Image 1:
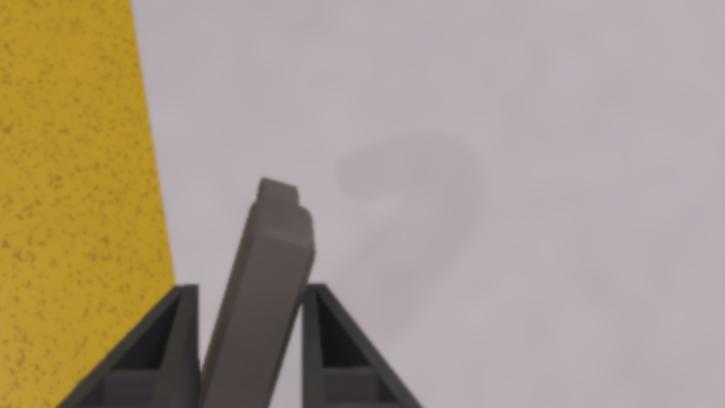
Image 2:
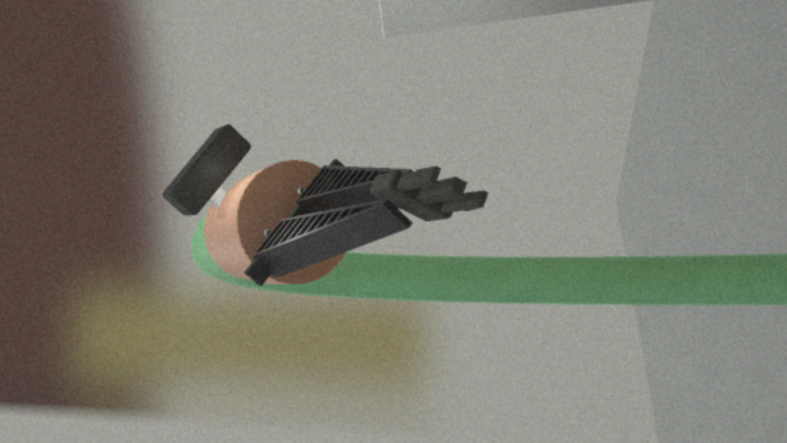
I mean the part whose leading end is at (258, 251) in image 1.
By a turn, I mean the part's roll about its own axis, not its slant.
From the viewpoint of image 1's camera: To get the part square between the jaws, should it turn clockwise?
no
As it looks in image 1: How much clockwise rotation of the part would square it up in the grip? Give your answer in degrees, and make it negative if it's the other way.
-17
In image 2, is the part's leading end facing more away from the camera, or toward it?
toward
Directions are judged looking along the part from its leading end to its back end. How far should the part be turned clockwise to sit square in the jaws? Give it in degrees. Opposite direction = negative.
17
